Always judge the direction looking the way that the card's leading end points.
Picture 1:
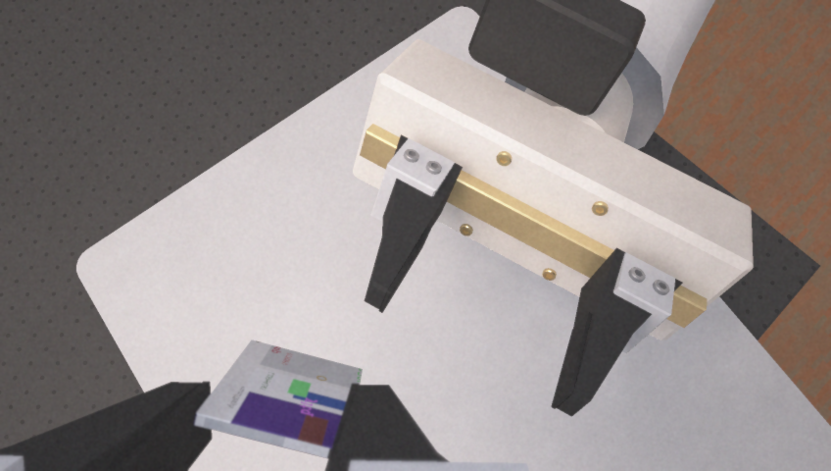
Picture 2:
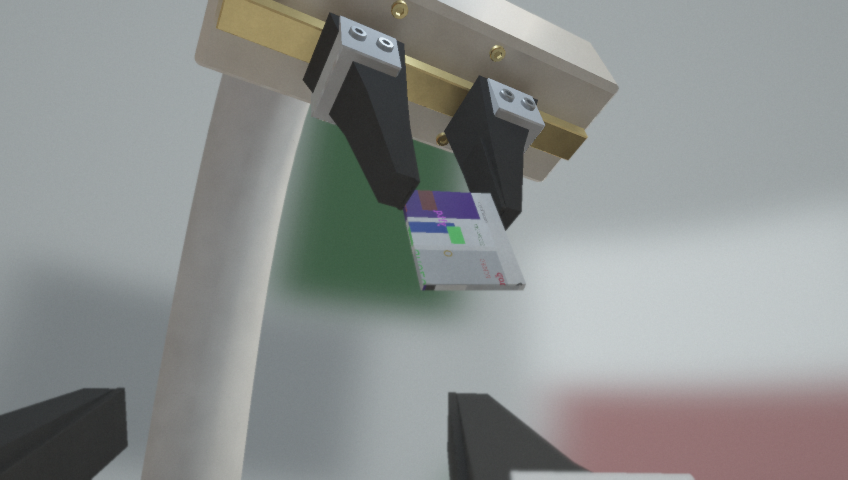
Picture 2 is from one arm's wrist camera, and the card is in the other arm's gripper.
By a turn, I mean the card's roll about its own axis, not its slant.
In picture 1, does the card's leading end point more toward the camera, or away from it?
Away

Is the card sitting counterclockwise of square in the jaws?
No

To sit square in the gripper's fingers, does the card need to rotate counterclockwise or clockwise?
Counterclockwise
